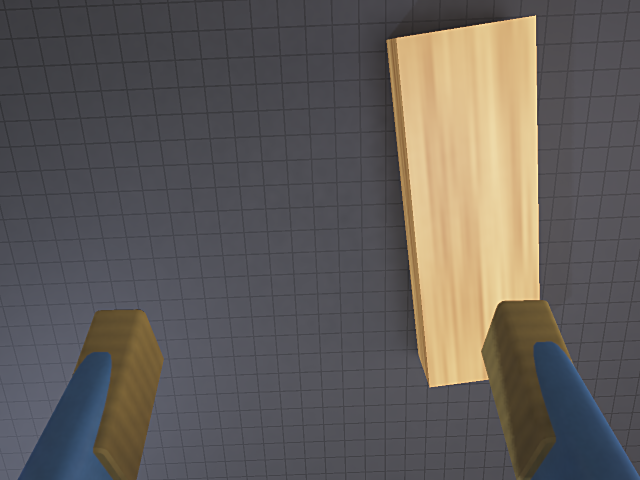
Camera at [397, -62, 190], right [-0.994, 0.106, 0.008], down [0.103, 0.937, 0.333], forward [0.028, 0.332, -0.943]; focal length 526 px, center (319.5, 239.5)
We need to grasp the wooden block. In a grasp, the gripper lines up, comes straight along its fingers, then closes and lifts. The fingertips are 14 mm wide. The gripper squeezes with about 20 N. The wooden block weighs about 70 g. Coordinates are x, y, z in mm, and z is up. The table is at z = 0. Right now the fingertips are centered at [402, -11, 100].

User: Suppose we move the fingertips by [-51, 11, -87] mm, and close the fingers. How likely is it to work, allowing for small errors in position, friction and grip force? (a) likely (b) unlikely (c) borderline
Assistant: a

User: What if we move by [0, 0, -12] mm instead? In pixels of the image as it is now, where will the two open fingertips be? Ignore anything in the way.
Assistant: [171, 305] and [470, 298]

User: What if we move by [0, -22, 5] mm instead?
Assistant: [120, 235] and [496, 226]
